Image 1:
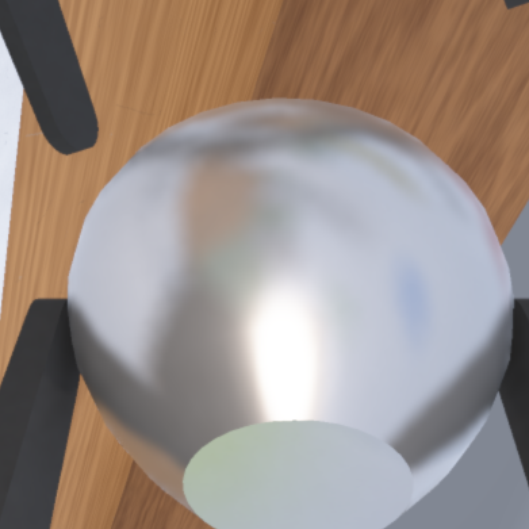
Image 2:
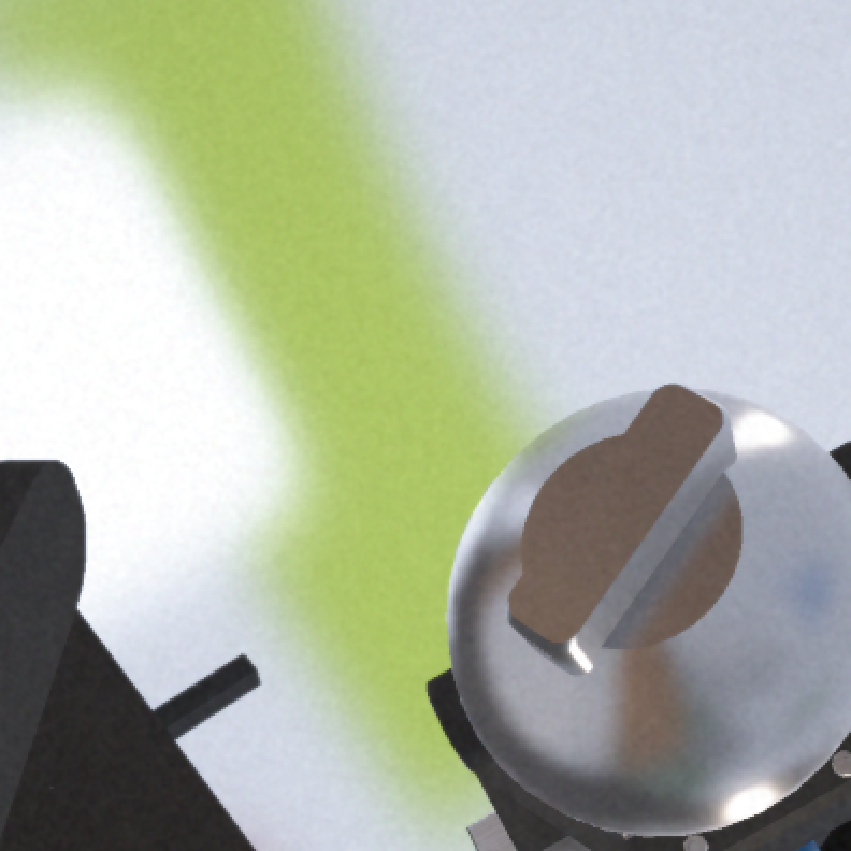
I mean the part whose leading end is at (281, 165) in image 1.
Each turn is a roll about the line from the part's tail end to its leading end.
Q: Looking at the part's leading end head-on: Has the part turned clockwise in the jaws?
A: No
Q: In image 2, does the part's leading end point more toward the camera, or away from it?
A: Toward
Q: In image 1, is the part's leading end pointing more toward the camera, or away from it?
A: Away
